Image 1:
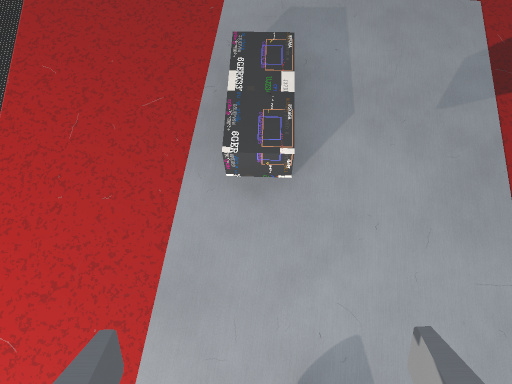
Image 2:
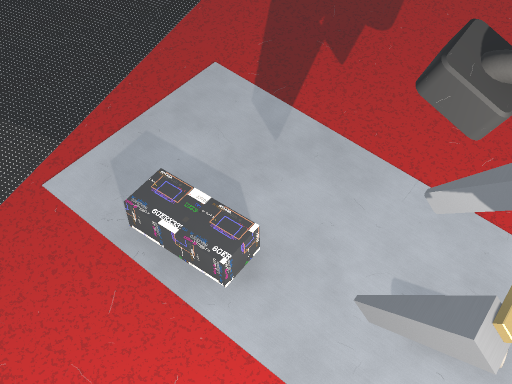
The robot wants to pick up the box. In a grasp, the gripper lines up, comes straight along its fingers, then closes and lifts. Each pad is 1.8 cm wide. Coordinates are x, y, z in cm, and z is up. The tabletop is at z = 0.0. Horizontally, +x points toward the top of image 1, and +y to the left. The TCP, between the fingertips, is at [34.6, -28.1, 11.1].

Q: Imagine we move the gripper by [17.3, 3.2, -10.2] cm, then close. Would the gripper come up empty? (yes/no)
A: yes
